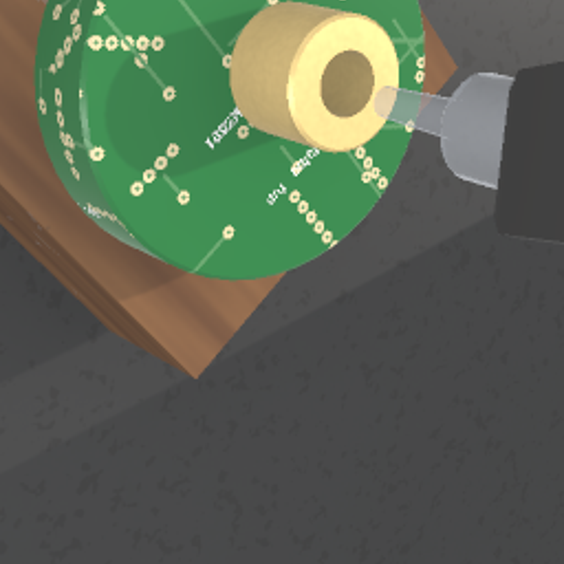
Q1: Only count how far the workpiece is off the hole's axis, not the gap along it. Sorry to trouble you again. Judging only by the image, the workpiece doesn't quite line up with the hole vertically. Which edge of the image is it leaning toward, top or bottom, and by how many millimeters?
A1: Bottom, 0.8 mm
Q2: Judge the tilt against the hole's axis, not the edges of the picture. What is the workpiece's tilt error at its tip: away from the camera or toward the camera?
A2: The tip is off by 4° toward the camera.
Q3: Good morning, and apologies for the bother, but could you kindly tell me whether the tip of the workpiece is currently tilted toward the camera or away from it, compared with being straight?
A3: Toward
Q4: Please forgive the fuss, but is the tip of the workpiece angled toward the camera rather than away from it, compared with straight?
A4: Yes
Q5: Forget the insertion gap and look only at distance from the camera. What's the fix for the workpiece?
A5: Move it away from the camera.
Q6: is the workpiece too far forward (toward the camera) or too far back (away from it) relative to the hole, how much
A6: too far forward, 1.4 mm
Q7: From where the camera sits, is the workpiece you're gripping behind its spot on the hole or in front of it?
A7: In front
